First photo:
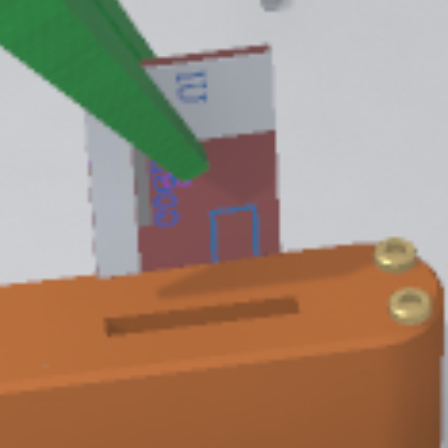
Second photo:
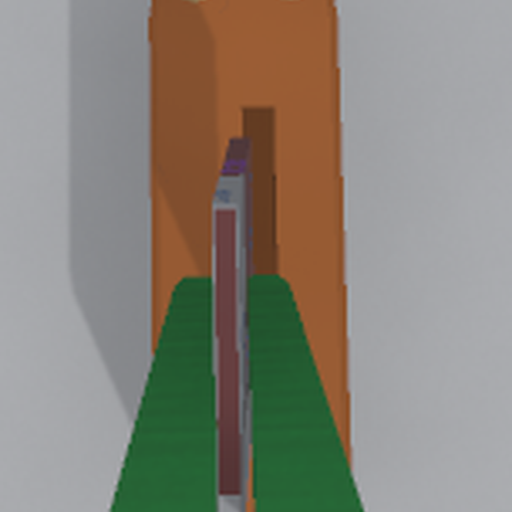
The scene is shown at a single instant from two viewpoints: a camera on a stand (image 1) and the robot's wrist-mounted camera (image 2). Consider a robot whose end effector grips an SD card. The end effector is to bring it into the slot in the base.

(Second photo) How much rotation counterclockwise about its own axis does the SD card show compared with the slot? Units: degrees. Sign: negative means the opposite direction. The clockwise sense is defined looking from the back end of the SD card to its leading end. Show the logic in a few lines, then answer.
Across its leading end, its midline runs from (232, 259) to (253, 259)
Matched to the slot, that would run from (232, 259) to (253, 259)
So it's rolled about 0°
Answer: 0
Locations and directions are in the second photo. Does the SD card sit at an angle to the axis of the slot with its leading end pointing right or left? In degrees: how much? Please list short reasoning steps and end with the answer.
Leading end at (243, 259)
30 mm back along its center line: (228, 356)
If it were straight, that would be at (242, 346)
The difference has a component of 13.0 px left
At about 12.52 px/mm, that's 13.0 / 12.52 = 1.0 mm
Its back end leans asin(1.0 / 30) = 2° that way, so its leading end points right
Answer: Right, 2°
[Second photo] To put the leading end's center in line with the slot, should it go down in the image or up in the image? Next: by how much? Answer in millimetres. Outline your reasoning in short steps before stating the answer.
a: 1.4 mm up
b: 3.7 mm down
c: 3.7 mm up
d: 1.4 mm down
Leading end at (243, 259), slot at (260, 228)
Gap along the axis ≈ 7.7 mm
Pushed straight in, it lands at (243, 242)
Its miss has a component of 13.8 px down in the image
Scale that way ≈ 9.73 px/mm
Offset = 13.8 / 9.73 = 1.4 mm
Answer: a
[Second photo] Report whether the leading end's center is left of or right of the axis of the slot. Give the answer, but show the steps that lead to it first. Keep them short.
Leading end at (243, 259), slot at (260, 228)
Gap along the axis ≈ 7.7 mm
Pushed straight in, it lands at (243, 242)
Its miss has a component of 17.1 px left
Scale that way ≈ 9.27 px/mm
Offset = 17.1 / 9.27 = 1.8 mm
Answer: Left
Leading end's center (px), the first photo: (188, 262)
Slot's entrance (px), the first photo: (202, 316)
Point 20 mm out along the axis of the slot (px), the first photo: (199, 195)
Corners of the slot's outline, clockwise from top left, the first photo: (103, 318), (295, 295), (300, 313), (106, 336)
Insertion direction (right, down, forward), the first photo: [-0.02, 0.86, 0.50]
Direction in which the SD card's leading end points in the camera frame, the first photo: [0.01, 0.88, 0.48]
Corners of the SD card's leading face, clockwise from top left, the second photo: (230, 137), (250, 137), (256, 383), (235, 383)
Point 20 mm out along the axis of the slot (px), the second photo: (262, 274)
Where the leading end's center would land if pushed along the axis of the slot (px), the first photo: (189, 308)
